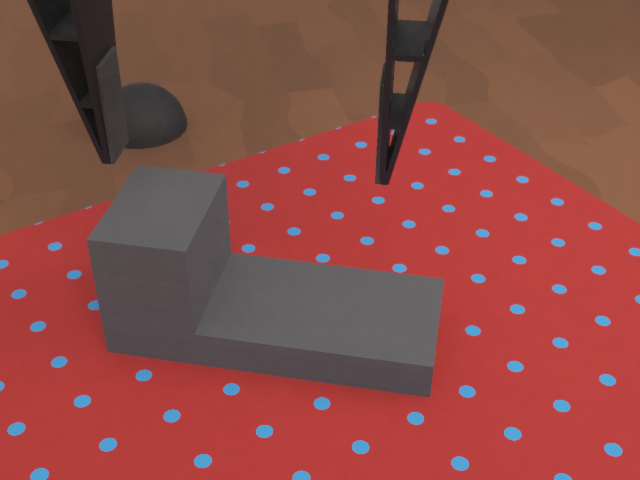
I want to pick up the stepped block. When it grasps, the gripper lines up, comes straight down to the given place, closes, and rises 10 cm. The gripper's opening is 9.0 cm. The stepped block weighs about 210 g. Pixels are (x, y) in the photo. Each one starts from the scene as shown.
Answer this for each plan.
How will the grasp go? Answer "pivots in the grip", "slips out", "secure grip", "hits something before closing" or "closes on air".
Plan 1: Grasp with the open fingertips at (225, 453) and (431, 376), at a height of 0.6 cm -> hits something before closing
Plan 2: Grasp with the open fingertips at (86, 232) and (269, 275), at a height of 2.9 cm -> secure grip
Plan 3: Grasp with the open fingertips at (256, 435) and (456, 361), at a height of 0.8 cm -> slips out
